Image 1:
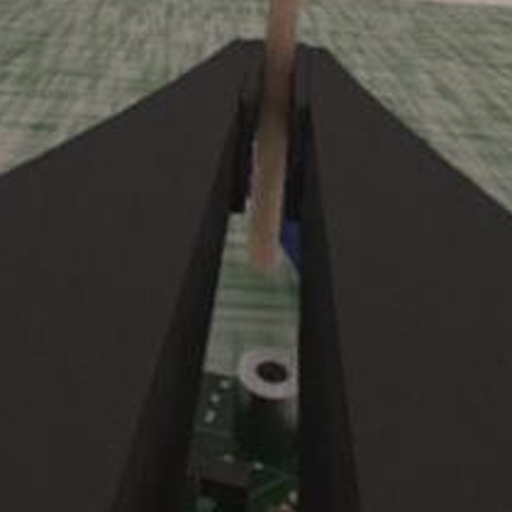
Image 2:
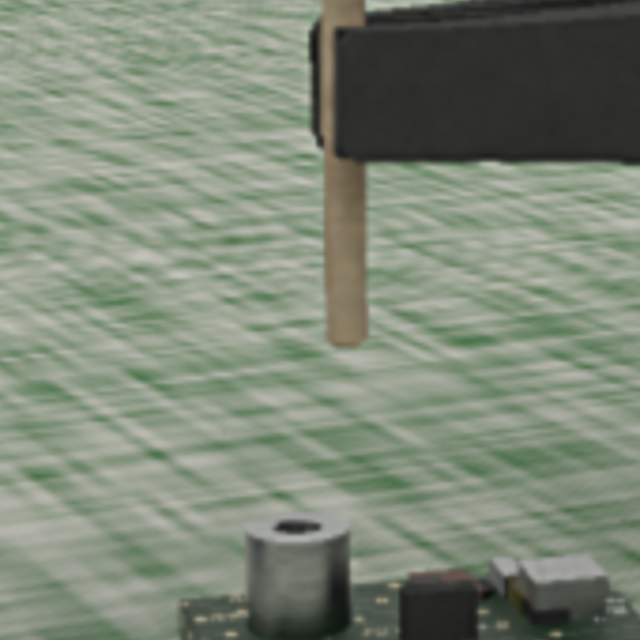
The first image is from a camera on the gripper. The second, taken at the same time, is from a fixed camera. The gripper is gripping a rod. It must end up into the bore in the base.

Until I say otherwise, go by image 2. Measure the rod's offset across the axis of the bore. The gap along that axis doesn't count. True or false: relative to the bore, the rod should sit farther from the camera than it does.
True
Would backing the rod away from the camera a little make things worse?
No
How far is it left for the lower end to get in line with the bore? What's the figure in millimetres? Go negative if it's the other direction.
5.9
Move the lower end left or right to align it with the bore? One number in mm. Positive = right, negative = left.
-5.9
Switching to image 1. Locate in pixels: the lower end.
(260, 265)
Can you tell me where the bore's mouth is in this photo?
(272, 371)
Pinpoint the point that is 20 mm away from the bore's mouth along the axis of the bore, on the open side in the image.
(282, 260)
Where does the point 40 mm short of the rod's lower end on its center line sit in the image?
(281, 23)
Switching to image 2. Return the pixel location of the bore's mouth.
(297, 526)
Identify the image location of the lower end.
(346, 345)
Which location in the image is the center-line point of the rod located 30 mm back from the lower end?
(344, 84)
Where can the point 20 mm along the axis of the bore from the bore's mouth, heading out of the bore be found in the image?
(295, 356)
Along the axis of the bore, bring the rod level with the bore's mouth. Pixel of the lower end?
(348, 530)
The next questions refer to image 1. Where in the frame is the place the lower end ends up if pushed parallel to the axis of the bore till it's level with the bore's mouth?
(249, 389)
